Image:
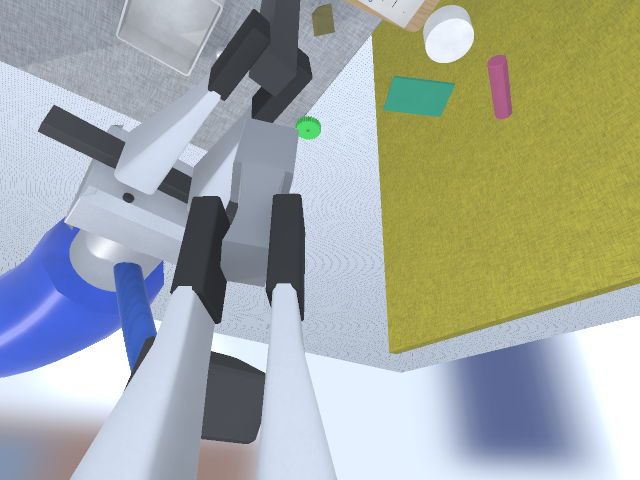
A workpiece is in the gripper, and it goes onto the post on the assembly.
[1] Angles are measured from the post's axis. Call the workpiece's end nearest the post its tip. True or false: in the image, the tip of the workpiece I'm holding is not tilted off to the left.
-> True
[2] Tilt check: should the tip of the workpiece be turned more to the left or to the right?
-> left
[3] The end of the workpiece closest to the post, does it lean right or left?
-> It leans right.
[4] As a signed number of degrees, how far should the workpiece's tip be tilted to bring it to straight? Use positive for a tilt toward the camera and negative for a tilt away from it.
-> +2°
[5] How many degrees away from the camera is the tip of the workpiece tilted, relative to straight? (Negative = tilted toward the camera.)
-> 2°
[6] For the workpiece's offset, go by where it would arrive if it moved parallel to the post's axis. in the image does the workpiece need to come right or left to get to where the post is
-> left
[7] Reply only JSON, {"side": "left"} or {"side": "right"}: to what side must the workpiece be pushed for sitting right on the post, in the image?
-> {"side": "left"}
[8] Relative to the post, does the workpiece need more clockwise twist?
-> Yes.
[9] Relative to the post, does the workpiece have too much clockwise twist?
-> No.
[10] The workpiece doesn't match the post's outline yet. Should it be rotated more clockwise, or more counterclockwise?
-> It should be rotated more clockwise.
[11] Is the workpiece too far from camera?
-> Yes
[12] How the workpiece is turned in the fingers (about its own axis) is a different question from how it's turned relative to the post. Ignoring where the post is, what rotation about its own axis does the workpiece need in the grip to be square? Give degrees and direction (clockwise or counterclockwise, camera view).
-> 15° counterclockwise
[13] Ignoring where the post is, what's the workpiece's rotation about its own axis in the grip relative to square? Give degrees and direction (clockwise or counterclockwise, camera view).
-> 15° clockwise
